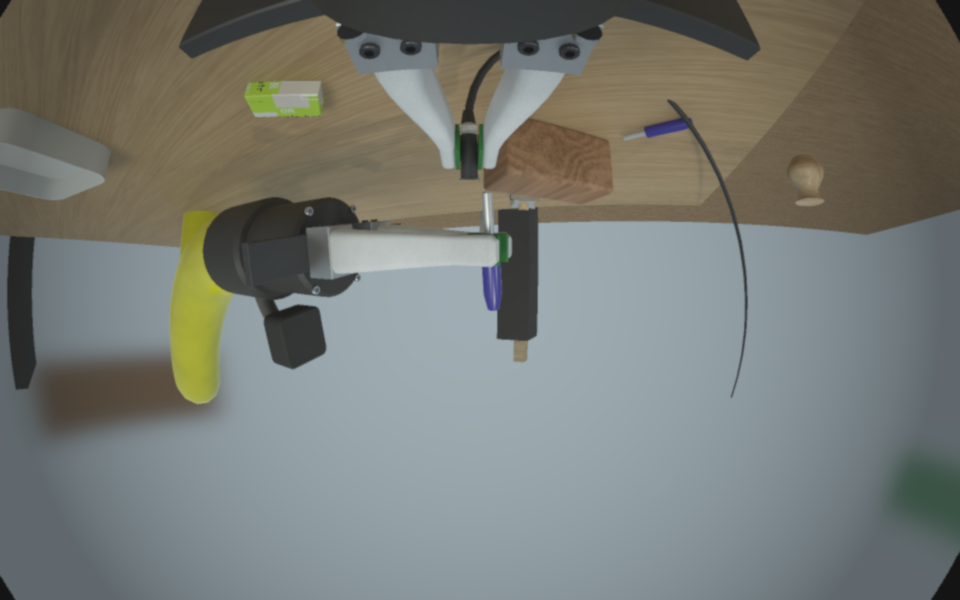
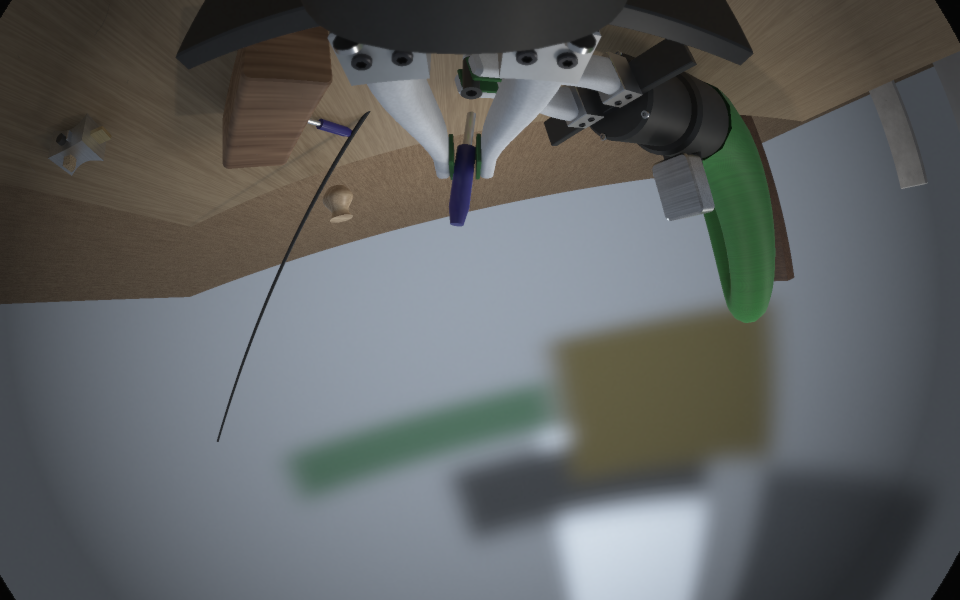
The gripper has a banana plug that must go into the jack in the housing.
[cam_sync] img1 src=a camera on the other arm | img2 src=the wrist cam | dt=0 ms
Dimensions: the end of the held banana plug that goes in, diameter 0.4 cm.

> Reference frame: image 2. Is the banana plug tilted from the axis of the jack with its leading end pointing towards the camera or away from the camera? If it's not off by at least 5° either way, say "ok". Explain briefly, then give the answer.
Leading end at [471, 113]
50 mm back along its center line: [457, 221]
If it were straight, that would be at [473, 222]
The difference has a component of 0.2 px towards the camera
At about 0.65 px/mm, that's 0.2 / 0.65 = 0.3 mm
Its back end leans asin(0.3 / 50) = 0° that way
Answer: ok
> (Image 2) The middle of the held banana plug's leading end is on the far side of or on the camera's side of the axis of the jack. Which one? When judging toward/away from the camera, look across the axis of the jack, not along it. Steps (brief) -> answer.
Image 2: leading end at [471, 113], jack at [471, 93]
Image 1: leading end at [486, 191], jack at [469, 179]
Let g be the gap along the axis, d the offset away from image 2's camera, and s the offset to the right in image 2
s ≈ 0.0 mm
In image 2 it looks 9.0 mm out along the axis: 0.81 g + 0.59 d = 9.0
In image 1 it looks 6.8 mm across the axis (right is positive): 0.9 d - 0.43 s = 6.8
Solving: g = 5.6 mm, d = 7.6 mm
Answer: far side
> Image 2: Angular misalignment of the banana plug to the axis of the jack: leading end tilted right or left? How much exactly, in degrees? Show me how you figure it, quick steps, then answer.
Leading end at [471, 113]
50 mm back along its center line: [457, 221]
If it were straight, that would be at [473, 222]
The difference has a component of 15.9 px left
At about 2.57 px/mm, that's 15.9 / 2.57 = 6.2 mm
Its back end leans asin(6.2 / 50) = 7° that way, so its leading end points right
Answer: right, 7°
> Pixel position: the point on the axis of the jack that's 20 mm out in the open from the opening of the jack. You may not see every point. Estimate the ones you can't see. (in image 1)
[470, 226]
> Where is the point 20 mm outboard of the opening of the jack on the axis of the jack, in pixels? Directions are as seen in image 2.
[471, 132]
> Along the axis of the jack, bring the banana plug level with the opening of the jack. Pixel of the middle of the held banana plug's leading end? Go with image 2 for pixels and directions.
[471, 102]
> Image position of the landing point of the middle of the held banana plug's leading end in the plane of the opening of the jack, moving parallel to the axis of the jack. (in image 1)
[486, 178]
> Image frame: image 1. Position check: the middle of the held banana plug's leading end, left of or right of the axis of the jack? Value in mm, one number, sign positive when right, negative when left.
+6.9
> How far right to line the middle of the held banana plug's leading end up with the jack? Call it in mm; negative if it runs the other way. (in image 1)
-6.9
